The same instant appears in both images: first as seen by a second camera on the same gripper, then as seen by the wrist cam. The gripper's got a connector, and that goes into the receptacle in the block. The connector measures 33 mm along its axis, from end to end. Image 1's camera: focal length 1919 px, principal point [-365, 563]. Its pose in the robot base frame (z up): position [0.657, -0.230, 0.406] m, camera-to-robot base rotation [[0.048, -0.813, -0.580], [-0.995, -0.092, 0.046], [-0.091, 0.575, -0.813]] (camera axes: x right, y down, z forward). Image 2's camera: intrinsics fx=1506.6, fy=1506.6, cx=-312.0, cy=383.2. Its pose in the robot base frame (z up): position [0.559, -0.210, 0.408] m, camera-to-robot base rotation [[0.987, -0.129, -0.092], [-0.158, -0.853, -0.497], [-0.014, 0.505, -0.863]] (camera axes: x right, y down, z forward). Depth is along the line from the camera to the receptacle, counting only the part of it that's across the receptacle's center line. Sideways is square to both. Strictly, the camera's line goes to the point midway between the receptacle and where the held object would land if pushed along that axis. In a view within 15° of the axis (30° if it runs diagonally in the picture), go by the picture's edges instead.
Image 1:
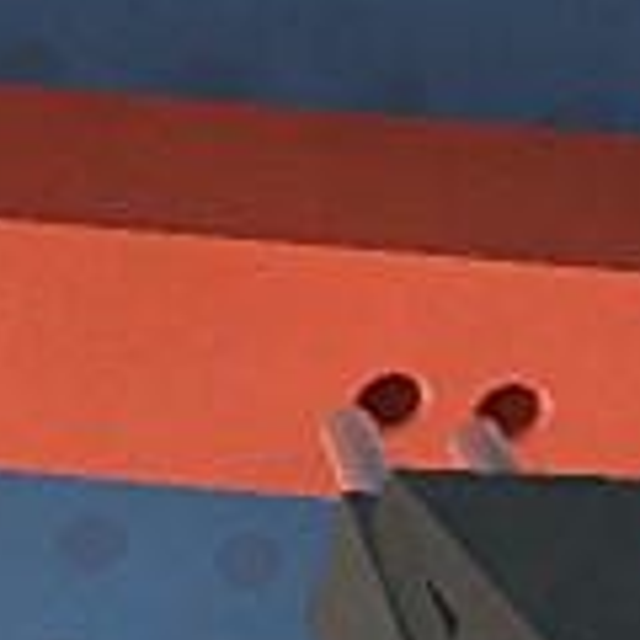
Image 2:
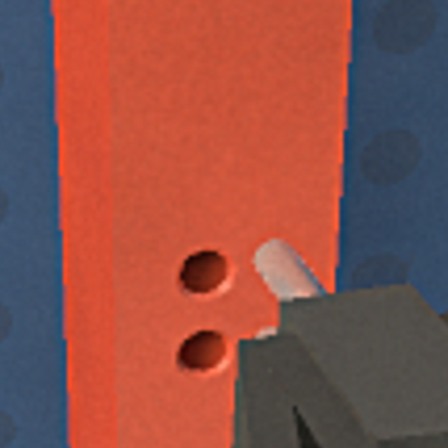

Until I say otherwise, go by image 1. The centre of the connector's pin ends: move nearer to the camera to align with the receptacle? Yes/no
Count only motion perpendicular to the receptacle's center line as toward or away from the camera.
No
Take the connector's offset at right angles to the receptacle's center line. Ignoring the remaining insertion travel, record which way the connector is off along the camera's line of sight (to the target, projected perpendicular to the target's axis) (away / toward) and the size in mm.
Toward, 6 mm
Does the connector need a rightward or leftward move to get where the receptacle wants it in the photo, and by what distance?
Rightward, 3 mm
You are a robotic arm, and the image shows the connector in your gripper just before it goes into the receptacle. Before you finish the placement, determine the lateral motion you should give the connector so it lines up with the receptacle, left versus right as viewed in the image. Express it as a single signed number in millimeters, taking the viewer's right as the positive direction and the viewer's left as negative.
+3 mm
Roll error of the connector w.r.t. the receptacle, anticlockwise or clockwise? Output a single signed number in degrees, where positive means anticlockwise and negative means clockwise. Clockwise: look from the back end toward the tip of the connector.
0
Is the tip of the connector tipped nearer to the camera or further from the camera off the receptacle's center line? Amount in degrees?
0 degrees
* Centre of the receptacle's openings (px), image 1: [451, 409]
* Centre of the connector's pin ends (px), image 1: [410, 433]
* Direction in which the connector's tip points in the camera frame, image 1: [0.09, -0.57, 0.81]
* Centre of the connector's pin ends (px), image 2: [272, 301]
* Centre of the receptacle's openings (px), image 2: [205, 315]
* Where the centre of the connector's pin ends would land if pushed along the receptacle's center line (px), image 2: [239, 254]
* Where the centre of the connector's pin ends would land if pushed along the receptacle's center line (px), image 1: [379, 365]
